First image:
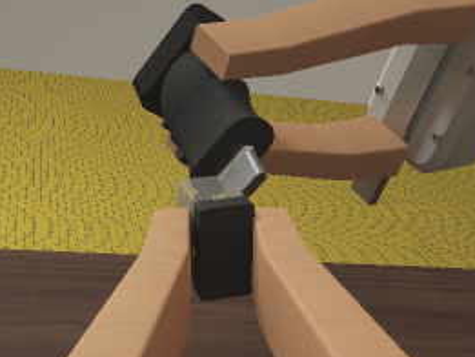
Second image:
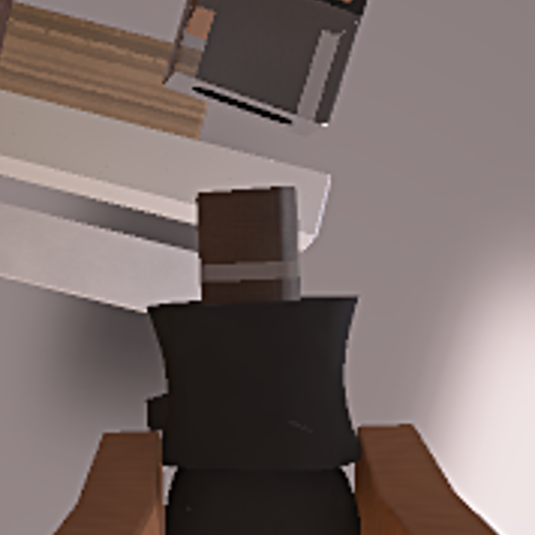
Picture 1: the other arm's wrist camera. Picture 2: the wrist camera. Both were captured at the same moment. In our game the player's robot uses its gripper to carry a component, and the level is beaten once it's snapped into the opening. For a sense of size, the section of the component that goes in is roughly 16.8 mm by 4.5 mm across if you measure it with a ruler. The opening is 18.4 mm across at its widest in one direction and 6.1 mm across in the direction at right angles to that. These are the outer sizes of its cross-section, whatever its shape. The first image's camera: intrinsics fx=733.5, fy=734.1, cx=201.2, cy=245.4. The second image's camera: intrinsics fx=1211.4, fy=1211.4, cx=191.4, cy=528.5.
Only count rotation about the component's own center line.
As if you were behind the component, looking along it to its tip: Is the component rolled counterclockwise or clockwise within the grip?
counterclockwise

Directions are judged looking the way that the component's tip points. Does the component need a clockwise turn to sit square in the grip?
yes

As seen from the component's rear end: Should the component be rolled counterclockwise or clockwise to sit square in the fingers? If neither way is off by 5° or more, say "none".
clockwise
